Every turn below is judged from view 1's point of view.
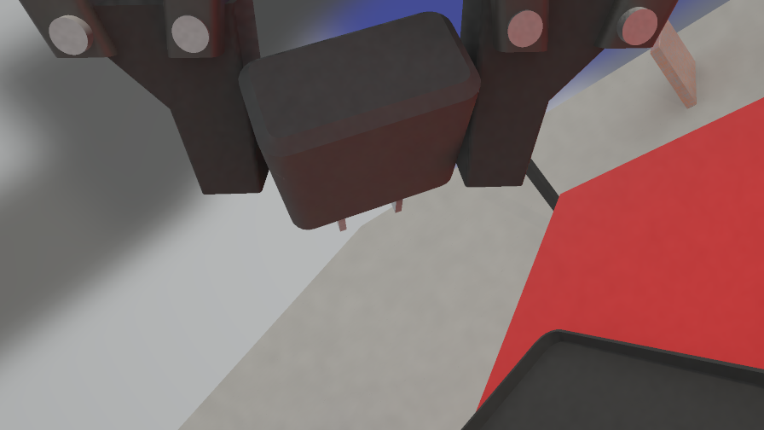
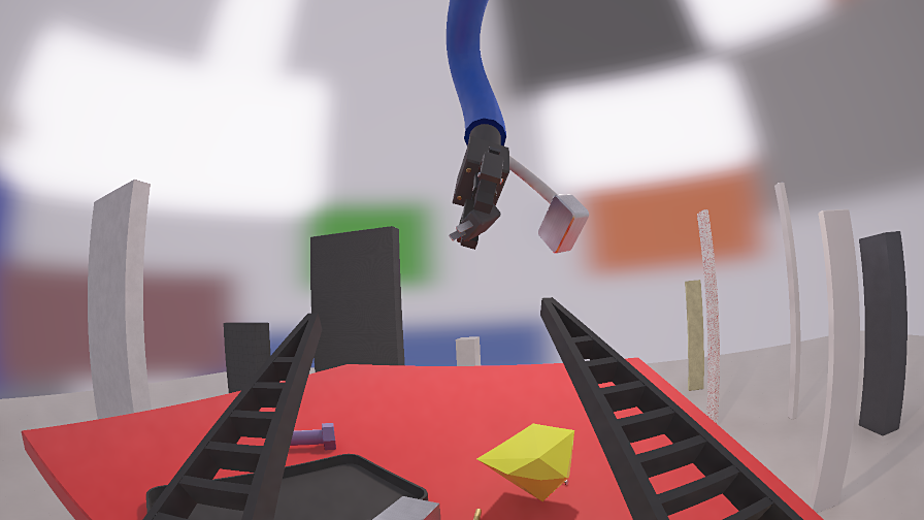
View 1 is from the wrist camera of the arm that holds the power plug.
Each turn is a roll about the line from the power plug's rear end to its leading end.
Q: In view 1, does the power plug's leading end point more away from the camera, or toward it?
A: Away
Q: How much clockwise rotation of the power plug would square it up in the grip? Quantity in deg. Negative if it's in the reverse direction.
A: 18
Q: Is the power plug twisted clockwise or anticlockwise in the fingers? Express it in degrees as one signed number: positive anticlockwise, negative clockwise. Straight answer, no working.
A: 18
